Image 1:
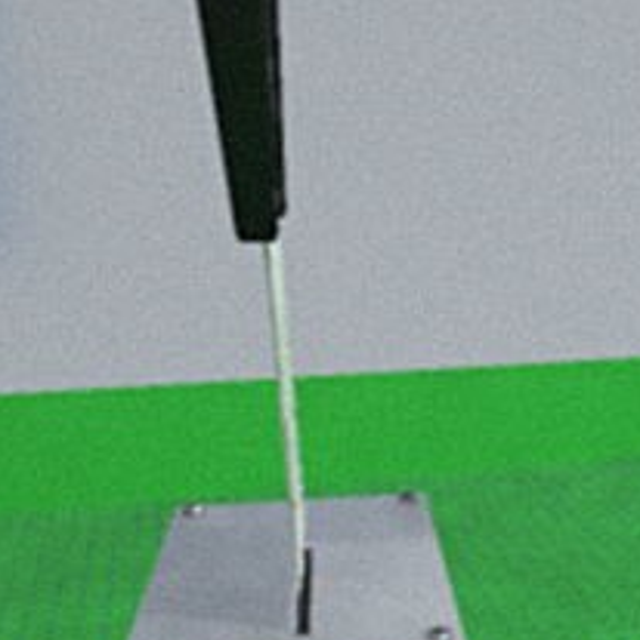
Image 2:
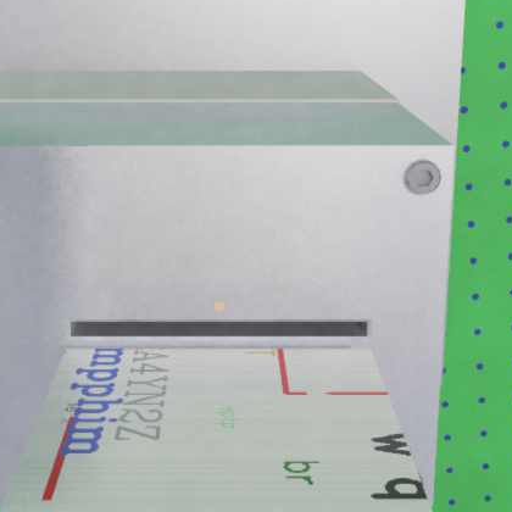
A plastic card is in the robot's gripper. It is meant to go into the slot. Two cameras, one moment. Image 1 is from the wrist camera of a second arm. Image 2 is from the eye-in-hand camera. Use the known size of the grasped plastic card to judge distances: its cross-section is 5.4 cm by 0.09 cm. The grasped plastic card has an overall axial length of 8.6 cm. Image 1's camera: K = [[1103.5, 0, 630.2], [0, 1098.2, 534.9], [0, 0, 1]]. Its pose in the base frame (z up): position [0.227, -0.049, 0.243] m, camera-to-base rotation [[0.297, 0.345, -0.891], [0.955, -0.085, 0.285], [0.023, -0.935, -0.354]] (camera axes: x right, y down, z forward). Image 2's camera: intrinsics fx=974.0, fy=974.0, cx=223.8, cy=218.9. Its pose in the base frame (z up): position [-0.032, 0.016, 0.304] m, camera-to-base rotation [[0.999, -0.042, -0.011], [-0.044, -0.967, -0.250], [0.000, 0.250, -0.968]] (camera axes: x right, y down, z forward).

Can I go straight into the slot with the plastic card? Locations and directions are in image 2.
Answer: Yes. It's lined up and straight, so slide it straight in.
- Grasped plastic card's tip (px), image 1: [301, 545]
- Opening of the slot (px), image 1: [303, 586]
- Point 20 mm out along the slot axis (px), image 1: [297, 510]
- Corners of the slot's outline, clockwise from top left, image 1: [299, 546], [310, 545], [309, 633], [295, 635]
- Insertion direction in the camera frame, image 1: [-0.02, 0.93, 0.35]
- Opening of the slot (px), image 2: [219, 330]
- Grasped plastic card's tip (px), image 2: [218, 350]
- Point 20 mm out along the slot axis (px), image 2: [218, 373]
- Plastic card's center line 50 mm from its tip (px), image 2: [215, 501]
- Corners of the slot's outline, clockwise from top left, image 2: [69, 323], [368, 323], [367, 337], [70, 337]
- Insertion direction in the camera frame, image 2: [0.00, -0.25, 0.97]
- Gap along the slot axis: 10.7 mm
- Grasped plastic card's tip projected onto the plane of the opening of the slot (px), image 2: [218, 329]
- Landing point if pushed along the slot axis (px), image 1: [305, 585]
